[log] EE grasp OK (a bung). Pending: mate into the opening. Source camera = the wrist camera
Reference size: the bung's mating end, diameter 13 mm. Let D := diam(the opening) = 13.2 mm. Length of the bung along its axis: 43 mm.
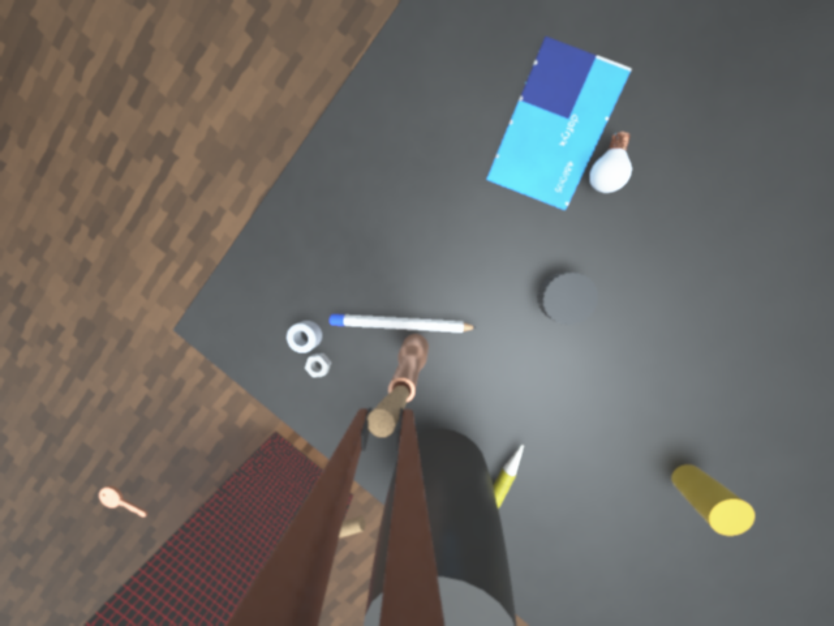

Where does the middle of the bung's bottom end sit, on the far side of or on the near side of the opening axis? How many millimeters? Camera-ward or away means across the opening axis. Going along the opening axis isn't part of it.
1.0 mm to the far side
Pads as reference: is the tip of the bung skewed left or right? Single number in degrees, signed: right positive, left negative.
9
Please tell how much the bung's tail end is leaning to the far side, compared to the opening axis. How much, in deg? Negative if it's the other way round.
-4
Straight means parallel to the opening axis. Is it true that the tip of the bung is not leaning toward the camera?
Yes
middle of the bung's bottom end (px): (401,393)
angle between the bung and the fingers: 14°
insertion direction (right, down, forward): [0.09, -0.17, 0.98]
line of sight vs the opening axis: 25°
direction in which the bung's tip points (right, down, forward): [0.17, -0.07, 0.98]
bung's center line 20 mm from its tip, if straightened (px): (395,409)
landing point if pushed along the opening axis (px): (401,391)
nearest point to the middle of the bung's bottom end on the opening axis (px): (401,392)
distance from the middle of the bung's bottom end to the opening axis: 1.0 mm
